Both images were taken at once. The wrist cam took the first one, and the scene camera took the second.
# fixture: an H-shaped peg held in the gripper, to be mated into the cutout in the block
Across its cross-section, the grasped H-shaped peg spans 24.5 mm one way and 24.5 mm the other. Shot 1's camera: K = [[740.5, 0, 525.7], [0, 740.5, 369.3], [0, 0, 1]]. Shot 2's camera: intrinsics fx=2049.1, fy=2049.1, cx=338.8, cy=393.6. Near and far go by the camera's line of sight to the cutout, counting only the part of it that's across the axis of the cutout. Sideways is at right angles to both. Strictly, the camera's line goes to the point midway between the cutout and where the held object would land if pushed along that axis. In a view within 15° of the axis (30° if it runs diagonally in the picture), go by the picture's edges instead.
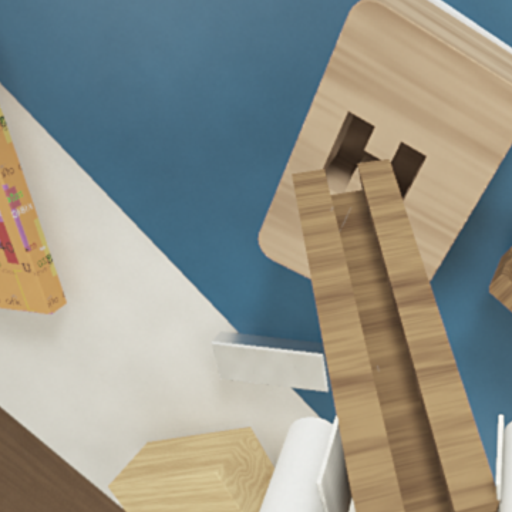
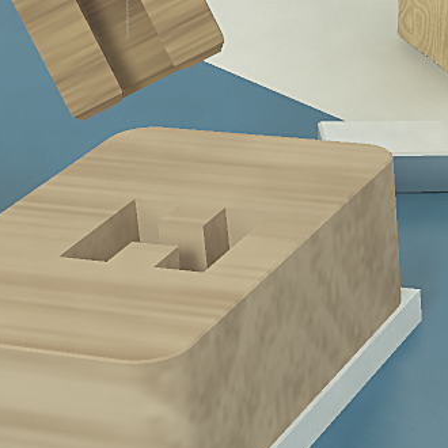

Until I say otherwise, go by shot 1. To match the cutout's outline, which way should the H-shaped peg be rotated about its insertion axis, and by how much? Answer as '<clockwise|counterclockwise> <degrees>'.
clockwise 31
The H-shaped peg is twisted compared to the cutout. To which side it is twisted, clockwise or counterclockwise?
Counterclockwise
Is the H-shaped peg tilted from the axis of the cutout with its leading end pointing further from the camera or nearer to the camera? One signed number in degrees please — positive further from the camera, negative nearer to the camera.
0
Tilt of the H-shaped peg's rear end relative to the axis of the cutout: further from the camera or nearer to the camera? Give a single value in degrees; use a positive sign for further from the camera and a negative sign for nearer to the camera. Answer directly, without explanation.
0
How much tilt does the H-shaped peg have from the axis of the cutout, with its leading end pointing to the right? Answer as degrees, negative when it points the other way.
-25
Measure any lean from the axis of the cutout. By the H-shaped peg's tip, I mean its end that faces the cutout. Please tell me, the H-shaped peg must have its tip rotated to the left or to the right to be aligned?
To the right.
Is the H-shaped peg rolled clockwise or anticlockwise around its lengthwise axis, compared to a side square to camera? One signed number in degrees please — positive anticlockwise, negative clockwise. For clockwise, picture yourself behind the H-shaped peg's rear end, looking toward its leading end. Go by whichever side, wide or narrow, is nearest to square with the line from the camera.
-3
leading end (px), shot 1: (347, 202)
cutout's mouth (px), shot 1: (371, 169)
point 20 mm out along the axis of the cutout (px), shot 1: (354, 197)
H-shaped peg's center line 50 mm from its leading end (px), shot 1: (382, 338)
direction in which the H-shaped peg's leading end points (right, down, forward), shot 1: [-0.30, -0.75, 0.59]
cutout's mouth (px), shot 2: (167, 233)
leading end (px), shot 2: (154, 81)
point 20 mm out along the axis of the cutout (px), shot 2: (153, 111)
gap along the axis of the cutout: 24.9 mm
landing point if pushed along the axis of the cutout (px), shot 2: (171, 235)
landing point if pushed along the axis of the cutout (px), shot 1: (369, 166)
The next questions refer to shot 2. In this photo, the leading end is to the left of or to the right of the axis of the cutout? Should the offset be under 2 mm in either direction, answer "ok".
ok
